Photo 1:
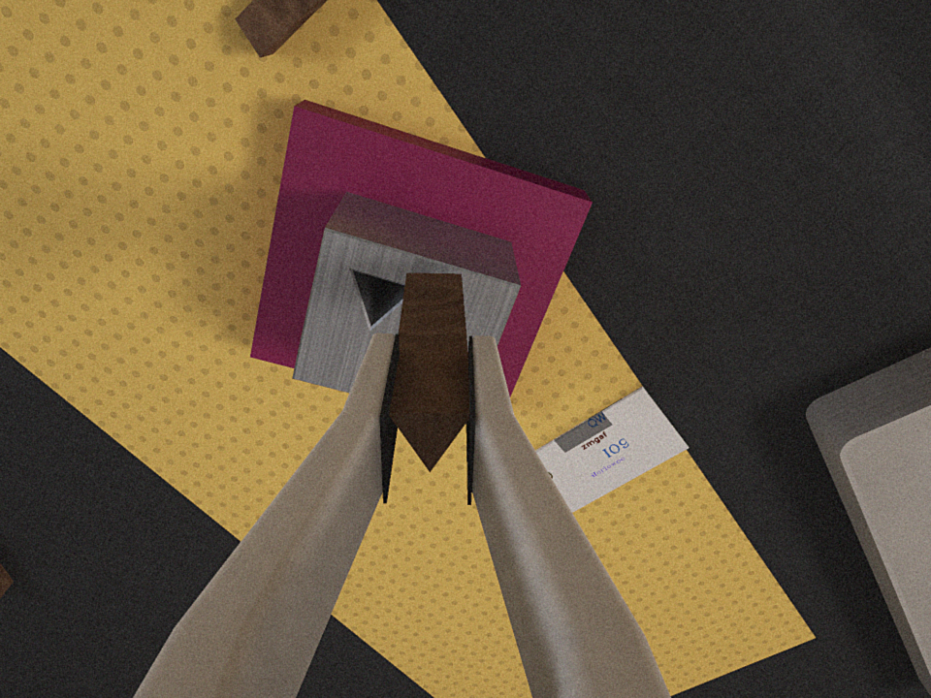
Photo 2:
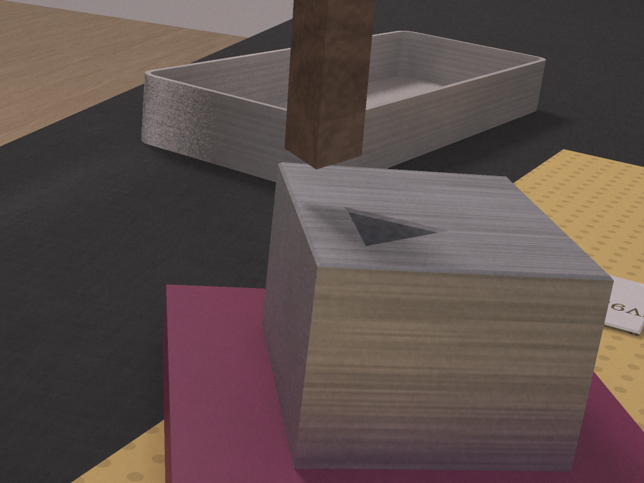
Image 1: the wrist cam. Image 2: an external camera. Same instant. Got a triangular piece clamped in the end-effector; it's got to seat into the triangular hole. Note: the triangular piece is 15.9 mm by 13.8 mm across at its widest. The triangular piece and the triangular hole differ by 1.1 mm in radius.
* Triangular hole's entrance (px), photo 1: [379, 296]
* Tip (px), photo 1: [434, 288]
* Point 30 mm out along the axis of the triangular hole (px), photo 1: [366, 342]
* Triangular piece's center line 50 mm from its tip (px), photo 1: [431, 371]
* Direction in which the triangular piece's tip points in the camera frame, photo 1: [-0.03, -0.46, 0.89]
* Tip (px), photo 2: [320, 157]
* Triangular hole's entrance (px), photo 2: [386, 227]
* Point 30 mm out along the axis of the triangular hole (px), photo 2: [407, 73]
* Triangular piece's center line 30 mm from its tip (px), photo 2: [332, 5]
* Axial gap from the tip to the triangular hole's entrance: 8.9 mm
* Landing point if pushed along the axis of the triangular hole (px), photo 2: [316, 199]
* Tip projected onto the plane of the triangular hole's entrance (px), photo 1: [435, 276]

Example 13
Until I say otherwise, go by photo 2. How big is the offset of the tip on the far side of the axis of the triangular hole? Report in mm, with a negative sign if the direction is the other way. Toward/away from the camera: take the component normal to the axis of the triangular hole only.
+11.7

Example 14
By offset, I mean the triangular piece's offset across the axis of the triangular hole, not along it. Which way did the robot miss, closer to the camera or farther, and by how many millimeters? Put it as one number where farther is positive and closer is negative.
+11.7 mm

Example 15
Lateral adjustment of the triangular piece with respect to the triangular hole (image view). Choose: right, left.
Right

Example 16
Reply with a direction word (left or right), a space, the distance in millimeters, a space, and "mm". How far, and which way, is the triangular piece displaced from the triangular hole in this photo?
left 14.4 mm

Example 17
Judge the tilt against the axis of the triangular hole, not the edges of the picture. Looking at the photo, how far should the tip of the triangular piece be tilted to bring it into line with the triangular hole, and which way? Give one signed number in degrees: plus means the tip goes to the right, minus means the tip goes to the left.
-2°

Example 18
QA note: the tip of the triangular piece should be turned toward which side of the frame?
Left

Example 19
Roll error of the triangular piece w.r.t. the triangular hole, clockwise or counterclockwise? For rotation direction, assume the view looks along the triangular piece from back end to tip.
Counterclockwise

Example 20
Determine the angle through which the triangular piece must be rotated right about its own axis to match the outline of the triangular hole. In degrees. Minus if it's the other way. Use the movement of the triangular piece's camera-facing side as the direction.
-16
